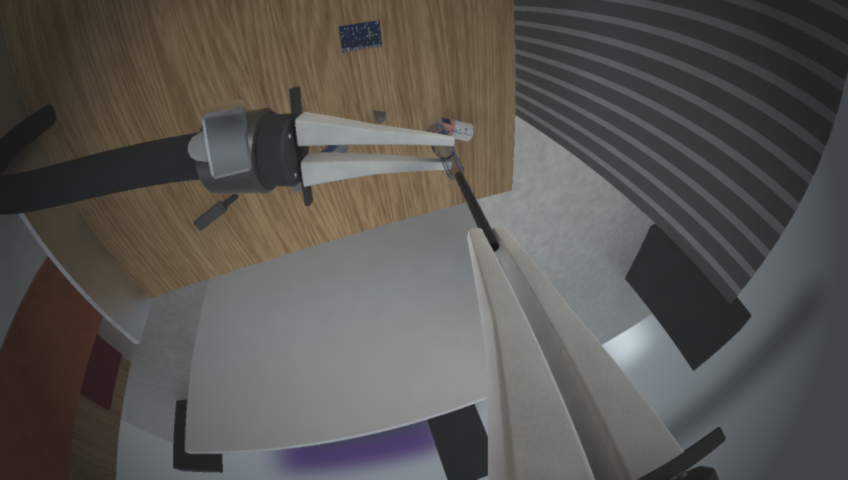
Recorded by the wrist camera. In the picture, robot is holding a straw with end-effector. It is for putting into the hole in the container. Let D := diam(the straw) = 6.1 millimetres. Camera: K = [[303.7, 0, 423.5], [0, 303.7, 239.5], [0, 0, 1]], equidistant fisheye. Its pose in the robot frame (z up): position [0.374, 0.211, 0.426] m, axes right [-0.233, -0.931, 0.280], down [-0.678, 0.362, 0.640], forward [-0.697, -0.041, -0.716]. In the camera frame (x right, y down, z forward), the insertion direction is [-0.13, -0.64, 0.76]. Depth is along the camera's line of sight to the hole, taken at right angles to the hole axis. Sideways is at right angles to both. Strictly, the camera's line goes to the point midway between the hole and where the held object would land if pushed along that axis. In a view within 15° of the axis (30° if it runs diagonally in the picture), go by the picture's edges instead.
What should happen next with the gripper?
Swing the straw's tail end 5° away from the camera, pivoting on its tip. Shift the straw 1.0 mm left and 0.9 mm towards the camera. Then push it straight in.
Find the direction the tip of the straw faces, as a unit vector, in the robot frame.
[-0.16, -0.15, -0.98]
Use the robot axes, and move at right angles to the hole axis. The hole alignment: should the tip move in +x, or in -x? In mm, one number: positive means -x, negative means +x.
-0.7
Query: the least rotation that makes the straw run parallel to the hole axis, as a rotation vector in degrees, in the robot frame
[1, -5, 1]
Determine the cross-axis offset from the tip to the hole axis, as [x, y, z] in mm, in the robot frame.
[0.7, 1.1, -0.2]
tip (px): (458, 175)
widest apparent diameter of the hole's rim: 11 px
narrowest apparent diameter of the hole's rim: 9 px
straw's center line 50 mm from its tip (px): (476, 211)
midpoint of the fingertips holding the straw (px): (486, 231)
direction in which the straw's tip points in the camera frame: [-0.09, -0.57, 0.82]
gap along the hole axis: 5.3 mm
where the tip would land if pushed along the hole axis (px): (457, 172)
